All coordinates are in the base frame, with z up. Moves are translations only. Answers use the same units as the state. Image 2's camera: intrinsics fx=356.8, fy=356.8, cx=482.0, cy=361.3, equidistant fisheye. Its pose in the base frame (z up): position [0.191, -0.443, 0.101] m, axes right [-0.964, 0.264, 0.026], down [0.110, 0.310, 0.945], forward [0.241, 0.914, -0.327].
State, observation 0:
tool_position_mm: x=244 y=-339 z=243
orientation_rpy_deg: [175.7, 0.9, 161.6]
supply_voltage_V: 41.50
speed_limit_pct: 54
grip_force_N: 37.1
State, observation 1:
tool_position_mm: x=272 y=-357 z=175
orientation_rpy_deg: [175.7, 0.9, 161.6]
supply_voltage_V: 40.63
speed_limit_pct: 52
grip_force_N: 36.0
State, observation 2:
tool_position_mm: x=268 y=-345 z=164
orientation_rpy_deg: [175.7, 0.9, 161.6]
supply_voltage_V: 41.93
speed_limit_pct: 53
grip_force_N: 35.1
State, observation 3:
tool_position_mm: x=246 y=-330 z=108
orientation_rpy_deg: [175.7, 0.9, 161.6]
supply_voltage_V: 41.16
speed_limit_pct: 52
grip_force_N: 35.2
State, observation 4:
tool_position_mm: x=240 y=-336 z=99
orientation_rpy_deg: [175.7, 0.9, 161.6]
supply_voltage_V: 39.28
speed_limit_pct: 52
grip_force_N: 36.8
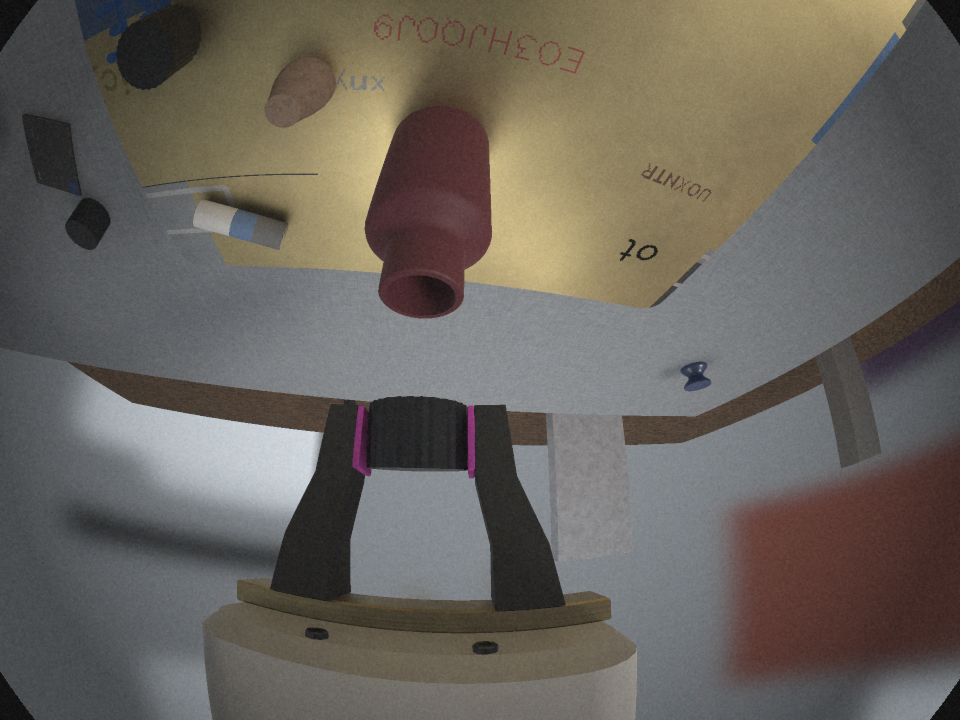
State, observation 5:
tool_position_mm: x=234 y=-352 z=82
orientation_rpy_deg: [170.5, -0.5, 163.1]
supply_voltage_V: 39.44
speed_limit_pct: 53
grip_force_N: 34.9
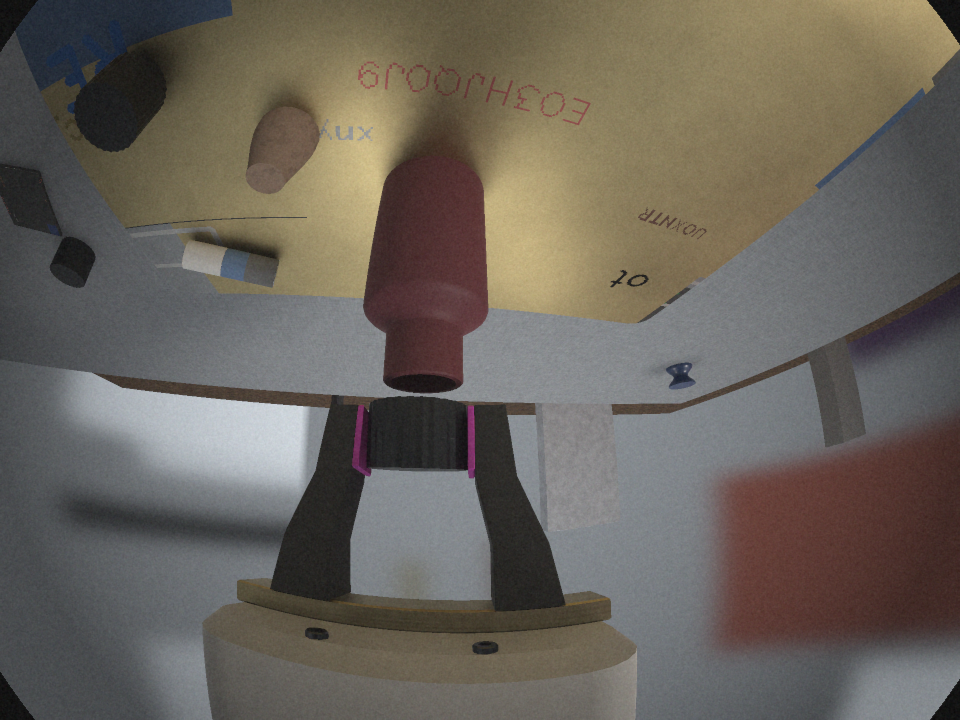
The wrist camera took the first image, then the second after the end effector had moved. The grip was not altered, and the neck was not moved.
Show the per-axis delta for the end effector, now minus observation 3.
x=-12 y=-22 z=-26
